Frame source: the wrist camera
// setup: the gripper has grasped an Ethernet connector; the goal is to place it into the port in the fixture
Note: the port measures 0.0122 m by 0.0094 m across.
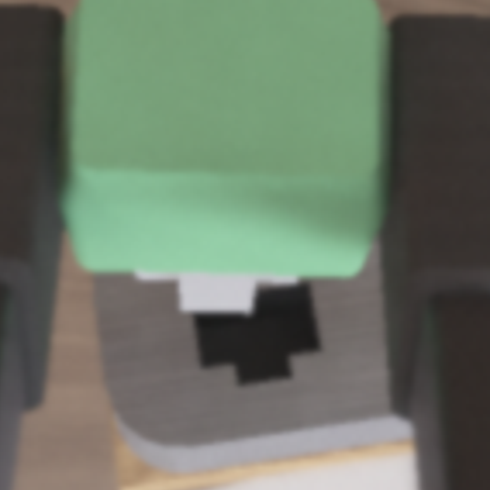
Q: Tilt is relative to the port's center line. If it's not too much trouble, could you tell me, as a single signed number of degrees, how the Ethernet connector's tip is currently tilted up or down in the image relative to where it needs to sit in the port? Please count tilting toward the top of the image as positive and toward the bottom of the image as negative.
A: +2°

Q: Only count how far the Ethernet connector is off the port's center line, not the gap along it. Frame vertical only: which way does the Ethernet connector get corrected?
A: Toward the top

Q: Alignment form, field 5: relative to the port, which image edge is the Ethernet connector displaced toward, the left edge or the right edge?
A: Left edge

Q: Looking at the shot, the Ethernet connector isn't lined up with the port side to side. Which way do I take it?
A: Right

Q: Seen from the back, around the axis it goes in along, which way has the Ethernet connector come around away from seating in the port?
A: Clockwise

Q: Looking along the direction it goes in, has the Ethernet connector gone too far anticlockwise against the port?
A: No
